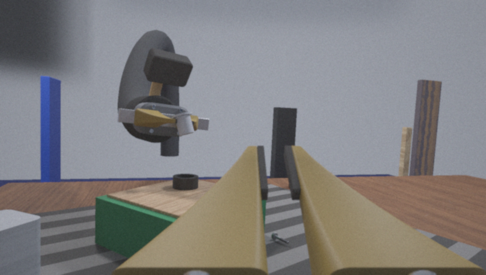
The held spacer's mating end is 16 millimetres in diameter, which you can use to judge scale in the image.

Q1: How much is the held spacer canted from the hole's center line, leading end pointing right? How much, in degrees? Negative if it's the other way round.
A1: 16

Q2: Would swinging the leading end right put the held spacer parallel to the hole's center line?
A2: no

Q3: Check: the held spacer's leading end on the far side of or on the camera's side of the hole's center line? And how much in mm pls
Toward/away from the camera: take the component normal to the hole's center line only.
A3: Hard to tell from this view: somewhere between 4.0 mm to the camera's side and 17.0 mm to the far side. A closer look or another angle would help.
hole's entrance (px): (185, 176)
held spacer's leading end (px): (186, 134)
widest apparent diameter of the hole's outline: 17 px
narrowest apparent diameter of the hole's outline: 4 px
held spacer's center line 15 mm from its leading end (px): (183, 120)
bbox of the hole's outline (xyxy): [177, 174, 194, 177]
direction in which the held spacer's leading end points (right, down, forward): [0.26, 0.97, -0.03]
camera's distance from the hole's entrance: 33.0 cm
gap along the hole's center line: 44.8 mm
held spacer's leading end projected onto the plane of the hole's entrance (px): (185, 175)
